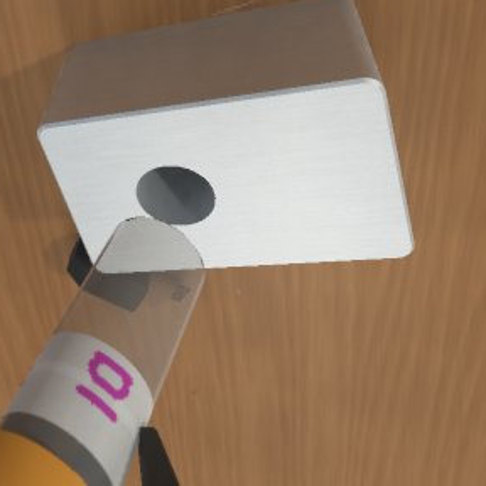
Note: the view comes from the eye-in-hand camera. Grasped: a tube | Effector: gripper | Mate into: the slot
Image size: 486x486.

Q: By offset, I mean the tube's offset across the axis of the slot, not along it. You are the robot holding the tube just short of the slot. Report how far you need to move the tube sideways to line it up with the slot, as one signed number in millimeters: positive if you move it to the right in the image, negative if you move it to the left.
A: +2.1 mm

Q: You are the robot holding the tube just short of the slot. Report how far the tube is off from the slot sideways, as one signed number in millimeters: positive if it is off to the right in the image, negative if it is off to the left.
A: -2.1 mm

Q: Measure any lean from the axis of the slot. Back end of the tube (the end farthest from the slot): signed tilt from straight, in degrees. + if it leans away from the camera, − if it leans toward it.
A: -1.5°

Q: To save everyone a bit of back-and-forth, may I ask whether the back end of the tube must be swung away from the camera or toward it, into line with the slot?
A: Away

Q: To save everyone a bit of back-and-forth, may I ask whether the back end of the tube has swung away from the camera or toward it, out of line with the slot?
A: Toward

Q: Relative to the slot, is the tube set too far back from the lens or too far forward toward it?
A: Too far forward toward the lens, 17.5 mm.

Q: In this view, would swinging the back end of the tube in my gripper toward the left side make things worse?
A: Yes
